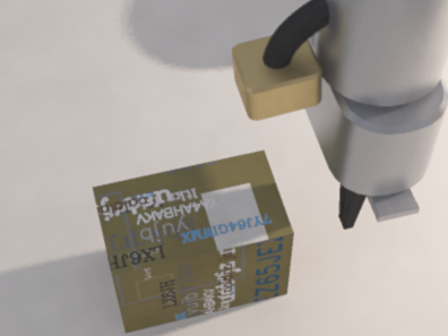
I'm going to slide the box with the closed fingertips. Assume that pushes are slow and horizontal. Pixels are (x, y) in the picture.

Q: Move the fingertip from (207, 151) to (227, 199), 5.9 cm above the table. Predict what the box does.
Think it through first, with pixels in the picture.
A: In the picture, it goes mostly down.
The center of mass is at (193, 242). Projected to the push's height, it's at (192, 225).
The push's line passes right of the center of mass.
Pushing down, right of the center of mass, turns it clockwise.
Answer: It slides, and turns clockwise by about 20° (seen from above).
